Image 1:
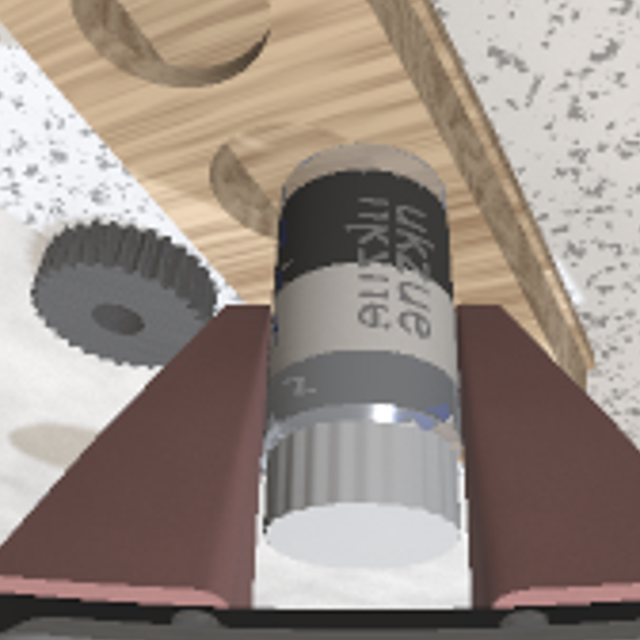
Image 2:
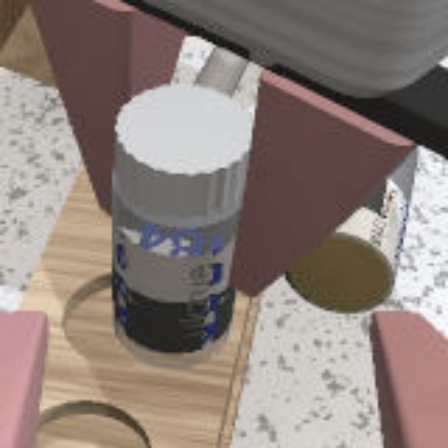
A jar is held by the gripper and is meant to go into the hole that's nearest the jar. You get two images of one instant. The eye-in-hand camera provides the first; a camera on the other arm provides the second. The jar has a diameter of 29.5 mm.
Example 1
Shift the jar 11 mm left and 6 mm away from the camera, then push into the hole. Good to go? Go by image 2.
Not yet. Swing the jar's tail end 3.9° left and 4.0° away from the camera, pivoting on its leading end. Then make that move, and guide it straight in.
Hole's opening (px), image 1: [297, 188]
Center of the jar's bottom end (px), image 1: [363, 193]
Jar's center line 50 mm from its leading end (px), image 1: [362, 446]
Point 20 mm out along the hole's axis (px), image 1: [280, 274]
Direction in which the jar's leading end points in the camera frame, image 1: [-0.01, -0.80, 0.60]
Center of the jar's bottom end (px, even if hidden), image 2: [171, 324]
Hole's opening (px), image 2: [126, 316]
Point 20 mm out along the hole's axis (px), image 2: [120, 261]
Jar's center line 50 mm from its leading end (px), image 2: [181, 179]
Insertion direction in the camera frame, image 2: [-0.01, 0.70, 0.72]
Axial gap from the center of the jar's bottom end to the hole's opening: 3 mm
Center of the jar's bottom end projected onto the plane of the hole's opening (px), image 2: [172, 331]
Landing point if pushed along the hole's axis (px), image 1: [365, 182]
